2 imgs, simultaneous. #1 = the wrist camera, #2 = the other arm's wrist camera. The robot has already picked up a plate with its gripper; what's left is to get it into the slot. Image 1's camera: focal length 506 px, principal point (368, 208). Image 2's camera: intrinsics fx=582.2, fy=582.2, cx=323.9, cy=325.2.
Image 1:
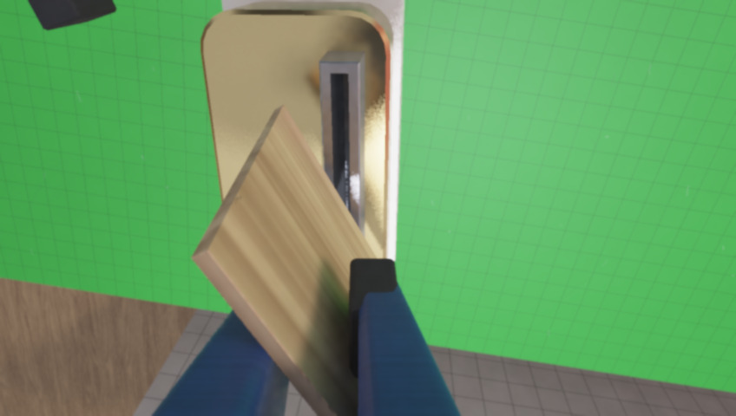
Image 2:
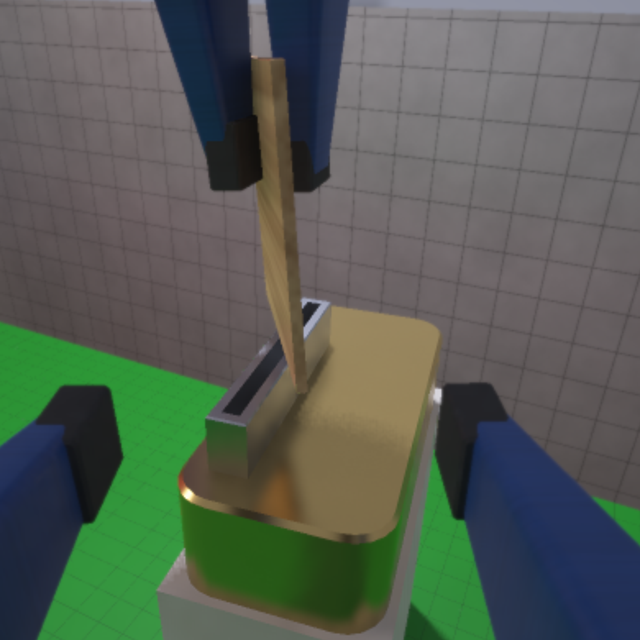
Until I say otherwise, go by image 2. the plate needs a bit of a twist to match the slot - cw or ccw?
cw
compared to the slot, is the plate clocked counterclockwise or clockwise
counterclockwise
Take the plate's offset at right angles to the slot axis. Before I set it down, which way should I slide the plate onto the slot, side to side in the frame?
Left
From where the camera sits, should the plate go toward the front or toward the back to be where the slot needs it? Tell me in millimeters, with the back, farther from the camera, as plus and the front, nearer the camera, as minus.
-2.6 mm
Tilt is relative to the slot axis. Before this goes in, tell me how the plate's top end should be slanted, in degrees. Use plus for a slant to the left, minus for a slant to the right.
-4.7°
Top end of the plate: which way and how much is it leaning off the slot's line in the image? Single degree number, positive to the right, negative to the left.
-4.7°
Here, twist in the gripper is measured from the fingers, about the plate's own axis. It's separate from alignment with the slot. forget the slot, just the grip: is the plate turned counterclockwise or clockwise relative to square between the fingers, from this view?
counterclockwise
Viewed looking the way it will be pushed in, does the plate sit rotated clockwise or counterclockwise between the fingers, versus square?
counterclockwise
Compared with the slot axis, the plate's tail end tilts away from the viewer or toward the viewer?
Away
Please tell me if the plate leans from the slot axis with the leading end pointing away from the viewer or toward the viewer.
Toward
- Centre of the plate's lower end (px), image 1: (340, 206)
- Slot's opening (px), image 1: (342, 192)
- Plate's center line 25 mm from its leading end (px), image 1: (336, 260)
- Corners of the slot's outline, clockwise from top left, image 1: (330, 73), (348, 73), (351, 290), (336, 289)
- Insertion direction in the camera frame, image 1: [0.07, -0.44, 0.89]
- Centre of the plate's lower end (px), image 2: (283, 334)
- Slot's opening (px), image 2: (279, 348)
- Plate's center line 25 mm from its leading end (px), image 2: (275, 239)
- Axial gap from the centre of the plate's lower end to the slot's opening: 2.6 mm
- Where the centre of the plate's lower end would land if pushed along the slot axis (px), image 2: (283, 343)
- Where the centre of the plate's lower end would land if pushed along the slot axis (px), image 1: (342, 202)
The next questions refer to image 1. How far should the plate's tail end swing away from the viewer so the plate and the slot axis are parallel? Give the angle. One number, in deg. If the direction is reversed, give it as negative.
+1.4
